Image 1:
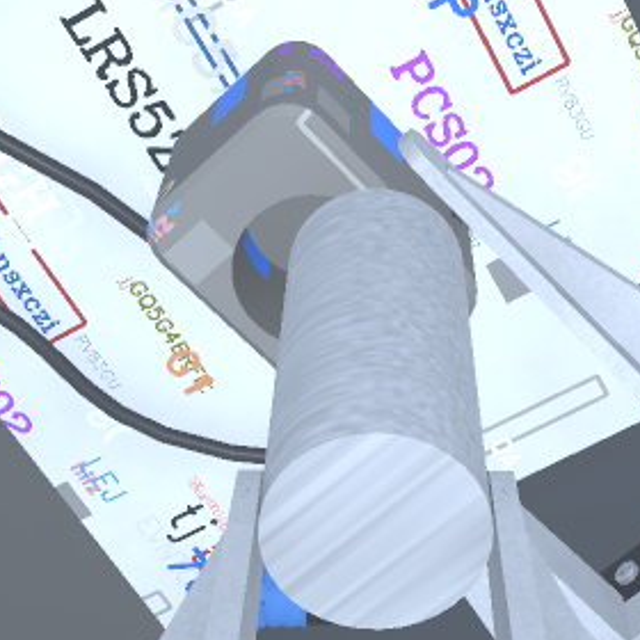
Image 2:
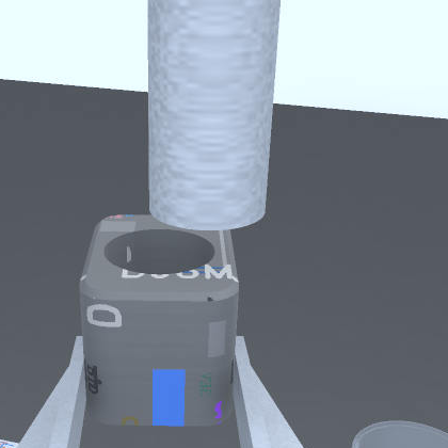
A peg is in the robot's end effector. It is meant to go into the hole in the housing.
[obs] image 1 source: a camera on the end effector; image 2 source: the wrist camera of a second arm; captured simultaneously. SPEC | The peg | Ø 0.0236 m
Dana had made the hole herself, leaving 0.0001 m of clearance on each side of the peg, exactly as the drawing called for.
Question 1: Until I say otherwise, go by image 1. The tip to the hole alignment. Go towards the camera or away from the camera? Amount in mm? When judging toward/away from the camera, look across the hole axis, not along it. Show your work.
Image 1: tip at (376, 271), hole at (315, 273)
Image 2: tip at (206, 208), hole at (159, 250)
Let g be the gap along the axis, d the offset away from image 1's camera, and s the offset to the right in image 1
s ≈ 8.4 mm
In image 1 it looks -1.1 mm out along the axis: 0.41 g + 0.91 d - 0.04 s = -1.1
In image 2 it looks 8.5 mm out along the axis: 0.92 g - 0.28 d - 0.29 s = 8.5
Solving: g = 10.2 mm, d = -5.4 mm
Answer: Away, 5.4 mm
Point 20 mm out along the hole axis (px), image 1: (310, 336)
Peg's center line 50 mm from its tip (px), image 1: (375, 463)
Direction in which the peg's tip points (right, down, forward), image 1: [-0.02, -0.52, 0.86]
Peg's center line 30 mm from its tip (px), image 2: (211, 54)
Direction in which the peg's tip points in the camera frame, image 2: [0.00, 0.87, 0.49]
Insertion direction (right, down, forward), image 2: [0.00, 0.87, 0.49]
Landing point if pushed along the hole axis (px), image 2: (205, 254)
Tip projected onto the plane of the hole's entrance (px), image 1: (376, 240)
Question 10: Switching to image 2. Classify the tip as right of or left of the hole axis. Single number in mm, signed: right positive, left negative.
9.8
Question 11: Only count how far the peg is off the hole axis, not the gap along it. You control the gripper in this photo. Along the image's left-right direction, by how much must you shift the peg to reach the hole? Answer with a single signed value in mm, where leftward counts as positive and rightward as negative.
+9.8 mm
